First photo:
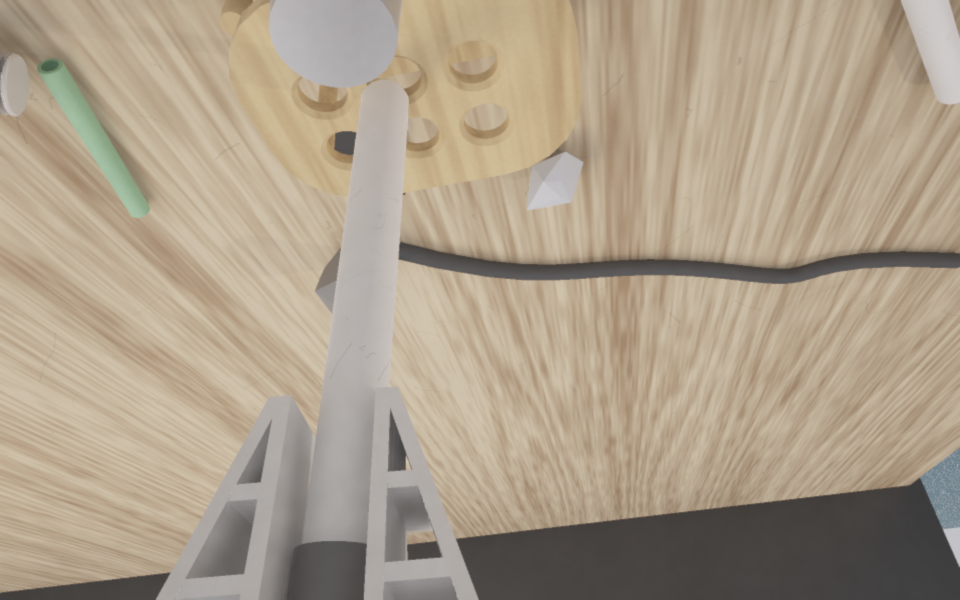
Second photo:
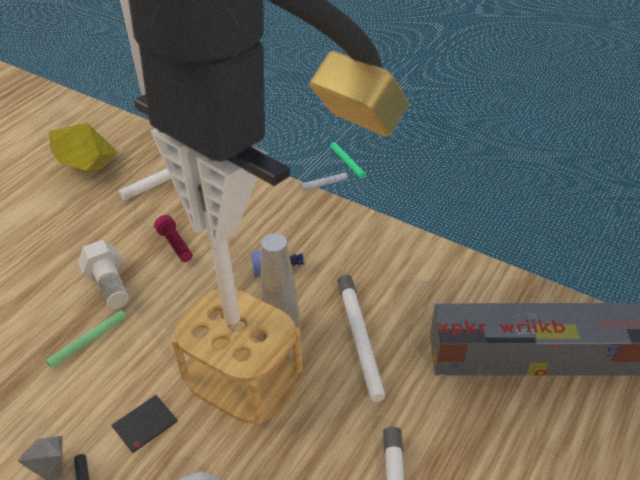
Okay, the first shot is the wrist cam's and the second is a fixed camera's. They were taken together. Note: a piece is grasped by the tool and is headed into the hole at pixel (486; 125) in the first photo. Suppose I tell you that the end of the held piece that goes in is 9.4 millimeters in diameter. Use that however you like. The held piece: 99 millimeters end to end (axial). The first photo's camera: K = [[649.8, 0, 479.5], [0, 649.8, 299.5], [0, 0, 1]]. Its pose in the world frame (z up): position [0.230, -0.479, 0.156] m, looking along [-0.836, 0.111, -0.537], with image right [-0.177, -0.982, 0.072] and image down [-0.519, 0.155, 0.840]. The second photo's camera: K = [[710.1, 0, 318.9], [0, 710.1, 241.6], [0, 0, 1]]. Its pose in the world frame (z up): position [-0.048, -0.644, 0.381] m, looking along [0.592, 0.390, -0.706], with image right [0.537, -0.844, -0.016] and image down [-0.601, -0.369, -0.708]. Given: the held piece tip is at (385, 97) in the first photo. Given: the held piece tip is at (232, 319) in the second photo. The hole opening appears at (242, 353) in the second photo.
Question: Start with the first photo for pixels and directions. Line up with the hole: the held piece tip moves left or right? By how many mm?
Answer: Right, 20.7 mm
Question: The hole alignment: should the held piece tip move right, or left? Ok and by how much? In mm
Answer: Right, 20.7 mm
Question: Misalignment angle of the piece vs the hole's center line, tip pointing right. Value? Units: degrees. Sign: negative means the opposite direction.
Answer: 3
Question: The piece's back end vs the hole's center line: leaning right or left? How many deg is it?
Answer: Left, 3°
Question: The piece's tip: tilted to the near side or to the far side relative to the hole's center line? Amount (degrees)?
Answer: Far side, 1°
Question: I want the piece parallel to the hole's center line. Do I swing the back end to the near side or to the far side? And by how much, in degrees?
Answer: Far side, 1°
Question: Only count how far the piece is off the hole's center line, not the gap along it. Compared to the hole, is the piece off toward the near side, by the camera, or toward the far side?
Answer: Toward the near side, 11.2 mm.
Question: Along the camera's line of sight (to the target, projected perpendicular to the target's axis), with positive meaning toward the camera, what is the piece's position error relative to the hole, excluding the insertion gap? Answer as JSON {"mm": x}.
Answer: {"mm": 11.2}
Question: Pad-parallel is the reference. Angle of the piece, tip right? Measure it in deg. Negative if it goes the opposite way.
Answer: 3
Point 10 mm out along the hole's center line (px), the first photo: (490, 158)
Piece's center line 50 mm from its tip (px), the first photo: (364, 307)
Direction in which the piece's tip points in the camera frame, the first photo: [-0.01, -0.83, 0.56]
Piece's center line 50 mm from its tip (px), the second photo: (221, 257)
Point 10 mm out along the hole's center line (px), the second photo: (241, 342)
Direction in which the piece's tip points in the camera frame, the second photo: [0.04, 0.75, 0.66]
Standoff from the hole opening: 3.1 mm
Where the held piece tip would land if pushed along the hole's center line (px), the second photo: (233, 322)
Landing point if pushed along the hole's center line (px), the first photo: (385, 87)
